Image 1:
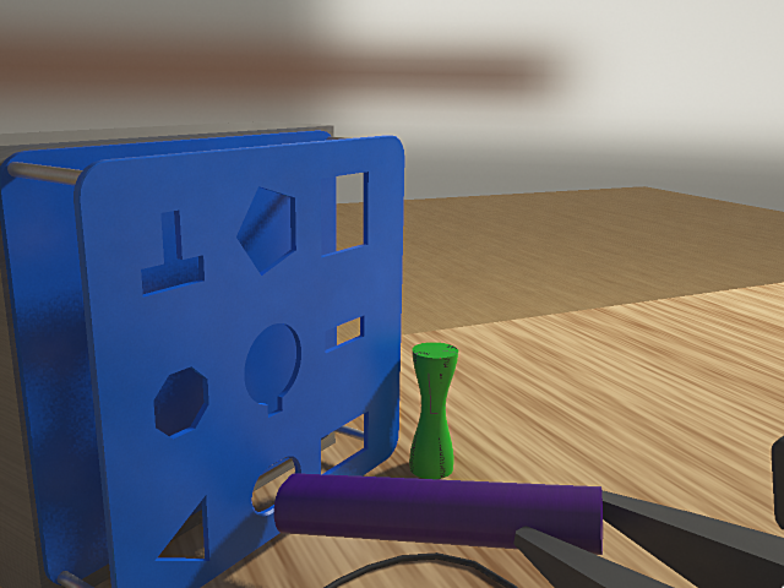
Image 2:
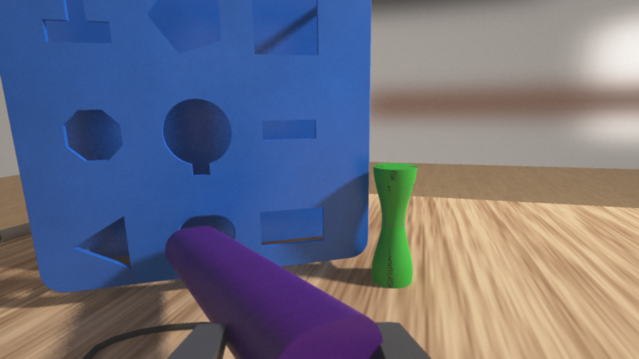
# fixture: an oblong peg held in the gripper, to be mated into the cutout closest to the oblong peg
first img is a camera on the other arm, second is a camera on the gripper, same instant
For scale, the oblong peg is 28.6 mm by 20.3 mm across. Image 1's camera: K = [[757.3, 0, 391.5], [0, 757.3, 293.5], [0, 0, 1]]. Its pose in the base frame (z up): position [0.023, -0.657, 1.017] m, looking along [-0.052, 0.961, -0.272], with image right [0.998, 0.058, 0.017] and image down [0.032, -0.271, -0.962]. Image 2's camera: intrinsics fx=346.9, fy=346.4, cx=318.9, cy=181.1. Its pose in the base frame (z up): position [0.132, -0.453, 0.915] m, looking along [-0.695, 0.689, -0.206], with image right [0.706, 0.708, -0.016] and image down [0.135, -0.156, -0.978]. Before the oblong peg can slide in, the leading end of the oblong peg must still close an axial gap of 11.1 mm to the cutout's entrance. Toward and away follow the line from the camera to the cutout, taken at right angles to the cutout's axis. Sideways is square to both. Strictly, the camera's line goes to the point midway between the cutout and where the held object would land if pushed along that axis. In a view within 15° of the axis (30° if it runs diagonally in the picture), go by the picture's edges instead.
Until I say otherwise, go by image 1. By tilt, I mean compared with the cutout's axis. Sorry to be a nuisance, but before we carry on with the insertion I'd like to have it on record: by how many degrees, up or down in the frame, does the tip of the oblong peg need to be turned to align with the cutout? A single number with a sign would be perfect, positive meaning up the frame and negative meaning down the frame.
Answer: +17.0°
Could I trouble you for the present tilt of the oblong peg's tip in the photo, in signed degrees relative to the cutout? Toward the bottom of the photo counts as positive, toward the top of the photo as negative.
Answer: +17.0°
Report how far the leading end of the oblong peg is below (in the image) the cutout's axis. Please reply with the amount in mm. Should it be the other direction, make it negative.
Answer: 5
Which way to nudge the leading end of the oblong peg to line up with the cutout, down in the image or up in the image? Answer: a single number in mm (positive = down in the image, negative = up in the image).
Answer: -5
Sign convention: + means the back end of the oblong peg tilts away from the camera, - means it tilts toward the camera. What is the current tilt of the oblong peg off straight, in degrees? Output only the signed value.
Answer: +10.2
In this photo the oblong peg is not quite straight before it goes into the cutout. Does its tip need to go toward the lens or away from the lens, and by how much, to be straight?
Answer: Away from the lens, 10.2°
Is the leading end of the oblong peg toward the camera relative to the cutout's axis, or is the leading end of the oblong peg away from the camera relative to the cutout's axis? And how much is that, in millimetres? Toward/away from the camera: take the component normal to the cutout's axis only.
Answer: toward, 3 mm
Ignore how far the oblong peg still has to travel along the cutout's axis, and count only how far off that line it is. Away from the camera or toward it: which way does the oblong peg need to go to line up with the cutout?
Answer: away
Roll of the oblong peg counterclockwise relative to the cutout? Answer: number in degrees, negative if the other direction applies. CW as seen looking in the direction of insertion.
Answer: -1.7
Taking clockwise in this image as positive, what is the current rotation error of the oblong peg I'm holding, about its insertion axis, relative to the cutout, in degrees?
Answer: +1.7°
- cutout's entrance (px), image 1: [277, 485]
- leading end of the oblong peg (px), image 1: [288, 502]
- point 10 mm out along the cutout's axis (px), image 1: [295, 492]
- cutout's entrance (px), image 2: [206, 235]
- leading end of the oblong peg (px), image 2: [194, 246]
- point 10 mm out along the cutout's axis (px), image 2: [205, 241]
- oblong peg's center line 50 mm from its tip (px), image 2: [223, 272]
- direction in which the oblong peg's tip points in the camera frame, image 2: [-0.53, -0.04, 0.85]
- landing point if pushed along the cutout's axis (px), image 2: [196, 238]
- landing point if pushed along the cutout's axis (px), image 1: [269, 494]
